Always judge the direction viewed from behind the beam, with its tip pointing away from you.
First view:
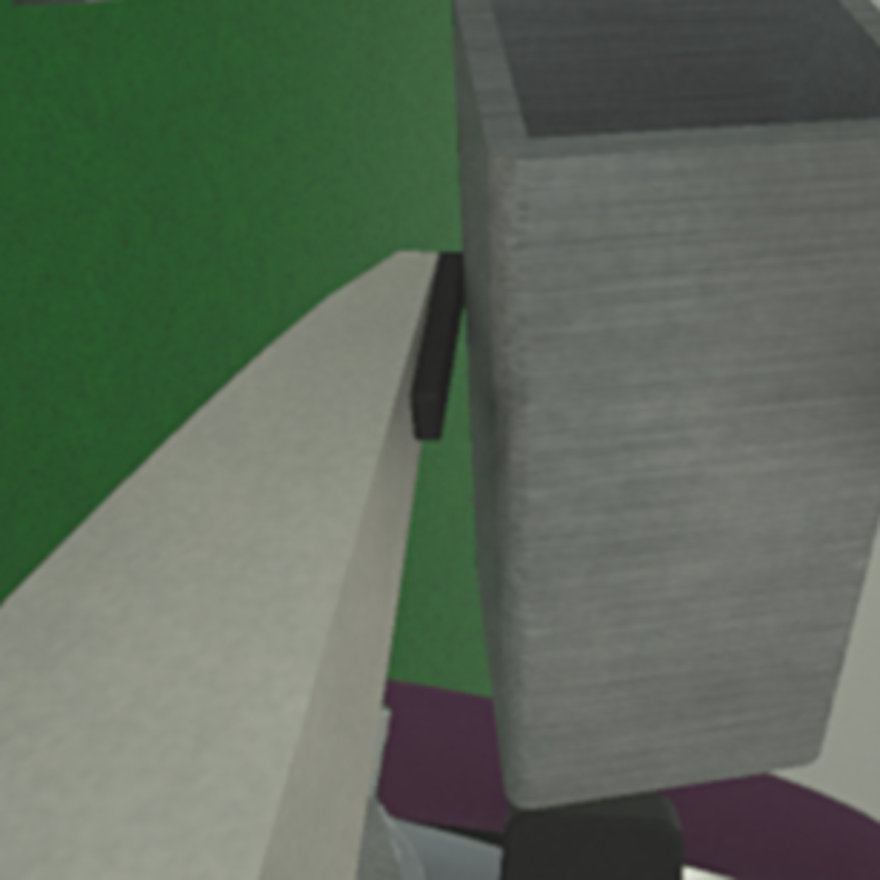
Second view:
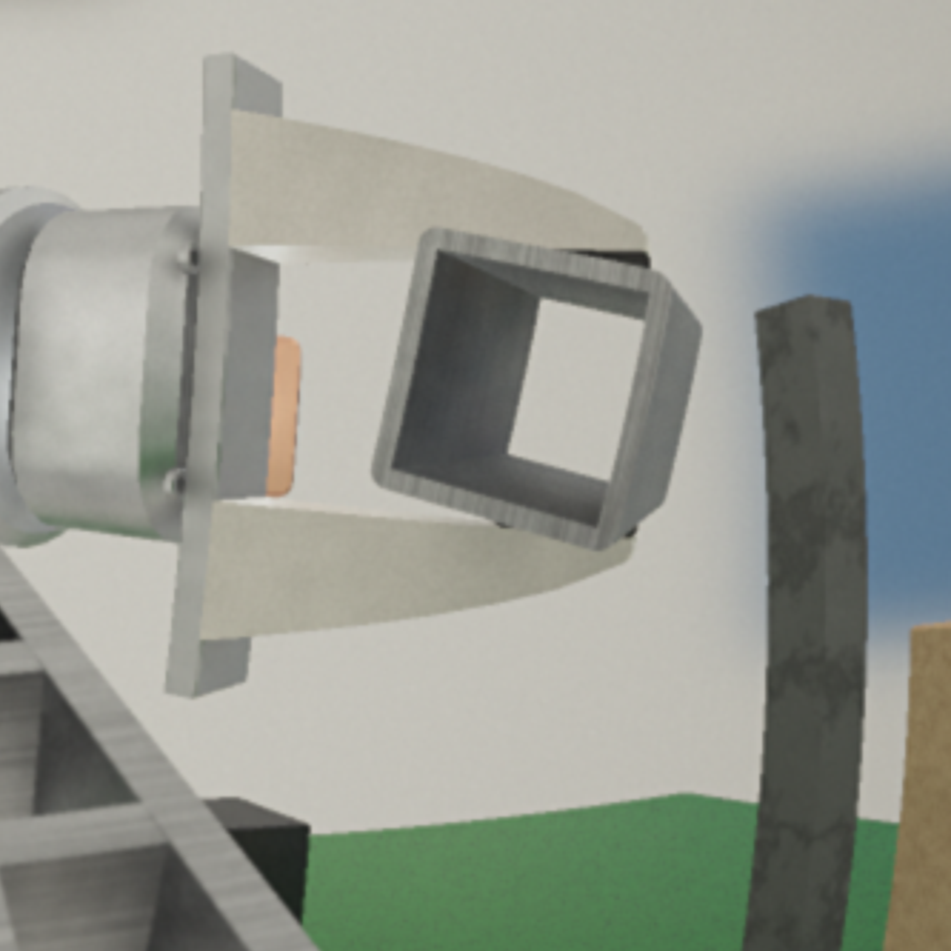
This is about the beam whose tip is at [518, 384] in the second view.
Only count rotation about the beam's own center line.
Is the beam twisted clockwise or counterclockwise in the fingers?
Counterclockwise
